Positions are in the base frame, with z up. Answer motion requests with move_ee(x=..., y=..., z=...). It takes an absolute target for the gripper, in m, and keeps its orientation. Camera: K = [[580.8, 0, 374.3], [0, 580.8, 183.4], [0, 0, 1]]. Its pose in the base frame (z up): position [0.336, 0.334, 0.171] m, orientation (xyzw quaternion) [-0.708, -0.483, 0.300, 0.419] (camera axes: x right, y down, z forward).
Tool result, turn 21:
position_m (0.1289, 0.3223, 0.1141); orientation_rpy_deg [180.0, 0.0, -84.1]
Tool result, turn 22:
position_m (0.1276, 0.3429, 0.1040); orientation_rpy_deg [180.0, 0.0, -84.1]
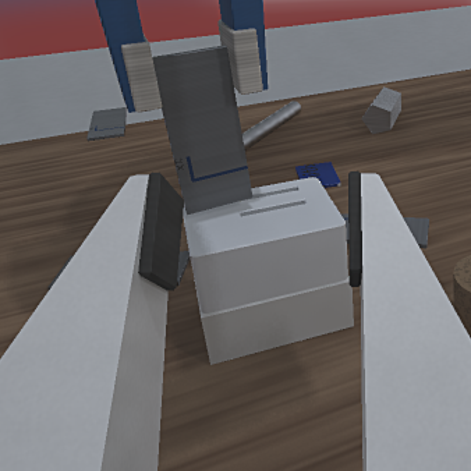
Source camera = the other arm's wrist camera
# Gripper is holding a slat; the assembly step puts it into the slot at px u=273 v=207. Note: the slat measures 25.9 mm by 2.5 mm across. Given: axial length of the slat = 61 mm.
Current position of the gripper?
(0.1276, 0.3429, 0.1040)

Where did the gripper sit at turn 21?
(0.1289, 0.3223, 0.1141)

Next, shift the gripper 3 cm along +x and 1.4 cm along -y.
move_ee(x=0.1576, y=0.3289, z=0.1040)

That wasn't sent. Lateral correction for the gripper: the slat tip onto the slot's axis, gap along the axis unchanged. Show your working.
Now at (0.1276, 0.3429, 0.1040)
Move by (0.0006, 0.0205, 0.0000)
x: 0.1276 + 0.0006 = 0.1282
y: 0.3429 + 0.0205 = 0.3634
z: 0.1040 + 0.0000 = 0.1040
Answer: move_ee(x=0.1282, y=0.3634, z=0.1040)
